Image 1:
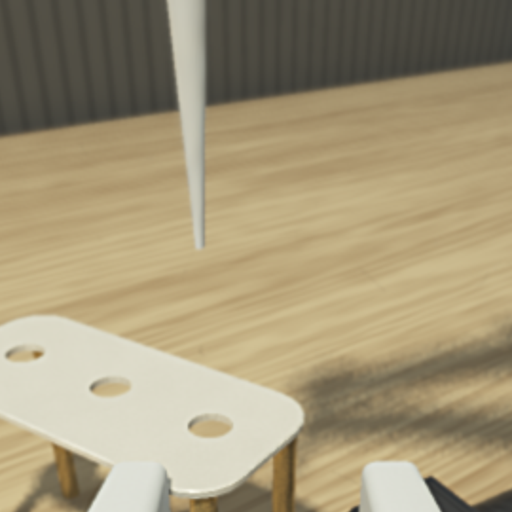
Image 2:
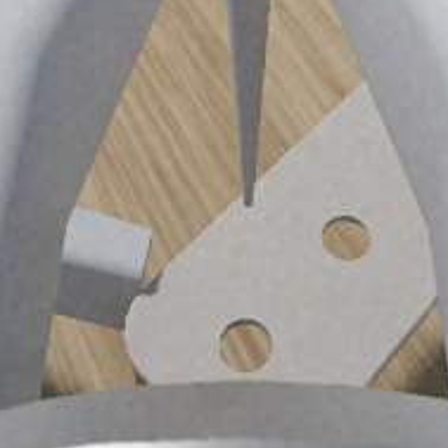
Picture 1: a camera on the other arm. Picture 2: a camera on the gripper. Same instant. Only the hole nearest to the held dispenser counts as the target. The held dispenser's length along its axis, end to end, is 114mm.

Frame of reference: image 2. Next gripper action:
It's lined up and straight, so guide it straight in.

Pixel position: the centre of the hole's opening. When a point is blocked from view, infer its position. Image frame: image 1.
(210, 425)

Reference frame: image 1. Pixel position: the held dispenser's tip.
(199, 247)

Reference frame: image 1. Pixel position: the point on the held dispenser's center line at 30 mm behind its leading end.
(188, 40)

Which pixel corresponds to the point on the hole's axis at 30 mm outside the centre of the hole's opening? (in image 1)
(203, 278)

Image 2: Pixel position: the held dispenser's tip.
(248, 202)

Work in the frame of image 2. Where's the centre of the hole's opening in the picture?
(245, 345)

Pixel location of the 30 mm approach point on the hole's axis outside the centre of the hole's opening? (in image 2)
(245, 226)

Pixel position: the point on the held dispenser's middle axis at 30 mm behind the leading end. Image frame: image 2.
(248, 56)

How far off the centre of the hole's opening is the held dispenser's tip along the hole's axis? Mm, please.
35.2 mm

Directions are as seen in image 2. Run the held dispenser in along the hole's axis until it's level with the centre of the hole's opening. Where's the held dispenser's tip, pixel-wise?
(248, 343)

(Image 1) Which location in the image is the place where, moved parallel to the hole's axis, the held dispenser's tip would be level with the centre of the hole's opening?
(208, 424)
